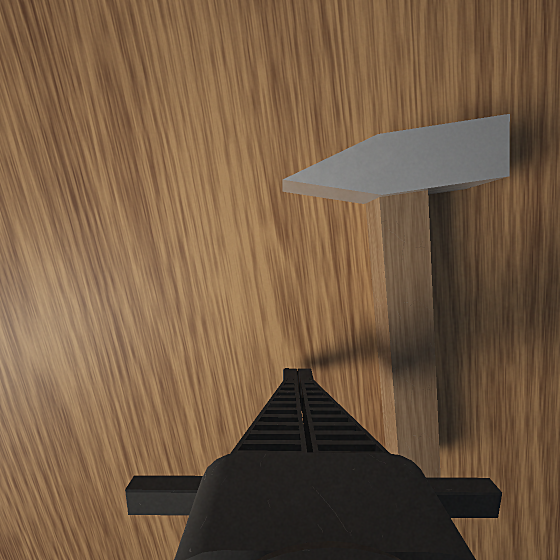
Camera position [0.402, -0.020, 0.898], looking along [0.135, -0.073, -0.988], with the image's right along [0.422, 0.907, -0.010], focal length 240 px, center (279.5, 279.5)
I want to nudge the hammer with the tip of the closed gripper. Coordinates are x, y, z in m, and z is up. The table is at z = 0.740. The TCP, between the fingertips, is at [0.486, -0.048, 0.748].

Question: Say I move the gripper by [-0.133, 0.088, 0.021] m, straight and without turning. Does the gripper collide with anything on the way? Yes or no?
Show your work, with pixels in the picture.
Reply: Path of the gripper's tip: [297, 373] to [352, 95]
Height above the table: 0.008 m to 0.029 m
After 0.112 m, a finger hits the hammer at [352, 189].
Answer: Yes

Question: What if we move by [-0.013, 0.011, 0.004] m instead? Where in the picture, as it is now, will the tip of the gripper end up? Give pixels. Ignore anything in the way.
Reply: [304, 354]

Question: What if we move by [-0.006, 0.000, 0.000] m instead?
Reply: [293, 366]

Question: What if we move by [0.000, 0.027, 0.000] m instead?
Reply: [333, 358]

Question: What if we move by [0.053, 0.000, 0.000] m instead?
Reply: [327, 436]

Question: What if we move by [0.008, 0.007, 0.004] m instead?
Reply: [312, 383]
